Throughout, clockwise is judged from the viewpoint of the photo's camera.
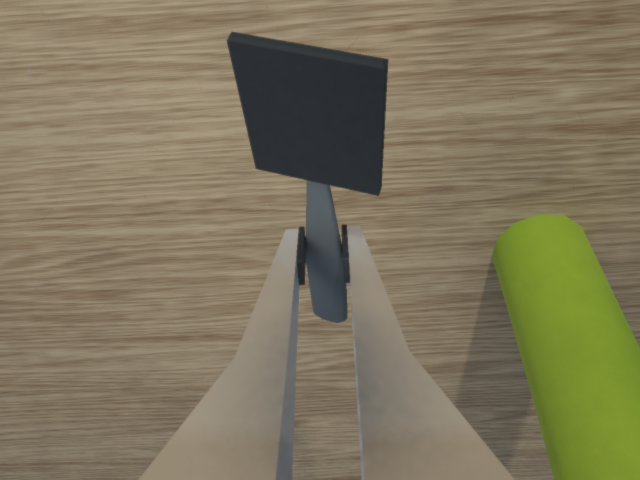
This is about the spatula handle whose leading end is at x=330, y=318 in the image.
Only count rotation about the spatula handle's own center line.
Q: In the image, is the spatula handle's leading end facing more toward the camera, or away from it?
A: Away

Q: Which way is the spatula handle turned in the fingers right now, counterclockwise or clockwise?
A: Clockwise
